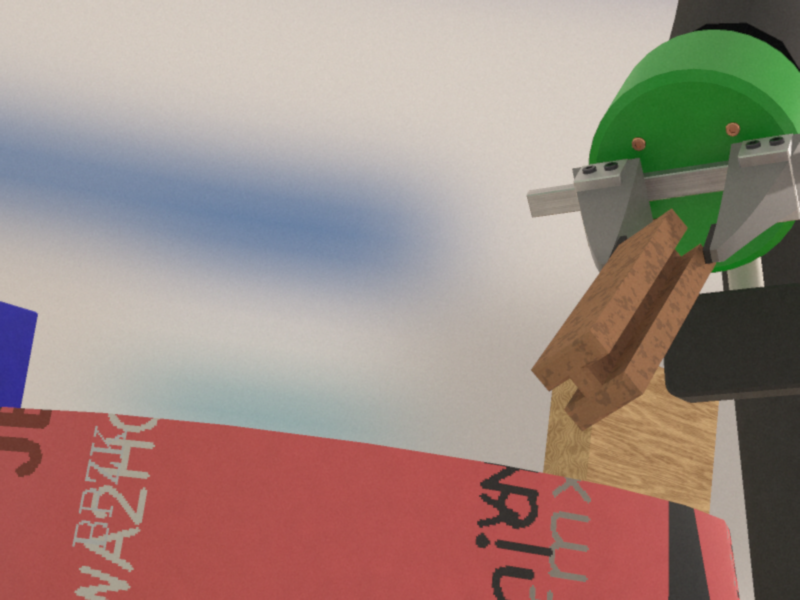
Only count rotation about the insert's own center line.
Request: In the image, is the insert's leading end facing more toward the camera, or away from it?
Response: Toward

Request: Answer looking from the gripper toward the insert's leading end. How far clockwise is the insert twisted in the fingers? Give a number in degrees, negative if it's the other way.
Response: 28
